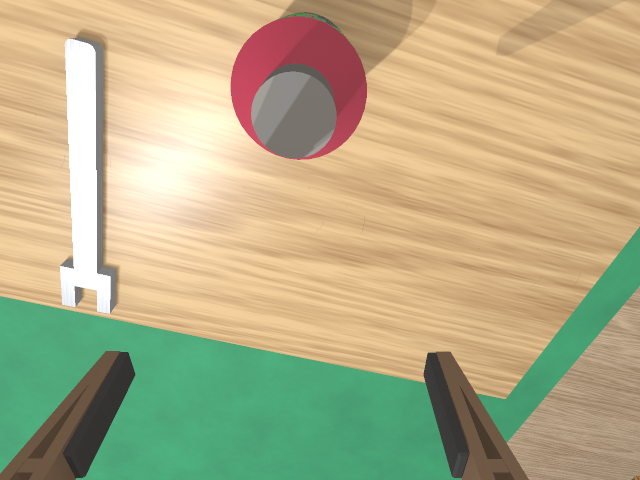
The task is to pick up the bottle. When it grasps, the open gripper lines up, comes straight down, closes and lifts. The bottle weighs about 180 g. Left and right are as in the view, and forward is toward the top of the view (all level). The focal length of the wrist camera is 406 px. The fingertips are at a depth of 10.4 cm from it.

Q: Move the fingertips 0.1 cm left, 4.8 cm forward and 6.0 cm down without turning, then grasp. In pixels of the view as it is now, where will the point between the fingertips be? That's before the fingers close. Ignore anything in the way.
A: (283, 117)

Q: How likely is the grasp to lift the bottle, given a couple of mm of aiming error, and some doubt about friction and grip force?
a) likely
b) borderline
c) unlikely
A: b

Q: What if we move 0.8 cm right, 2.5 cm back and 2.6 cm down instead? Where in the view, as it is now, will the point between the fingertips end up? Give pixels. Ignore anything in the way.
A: (312, 356)

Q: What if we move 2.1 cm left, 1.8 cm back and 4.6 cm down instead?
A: (236, 303)

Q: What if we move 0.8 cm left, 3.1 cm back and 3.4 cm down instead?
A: (269, 351)

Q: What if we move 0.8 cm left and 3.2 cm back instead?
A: (259, 440)
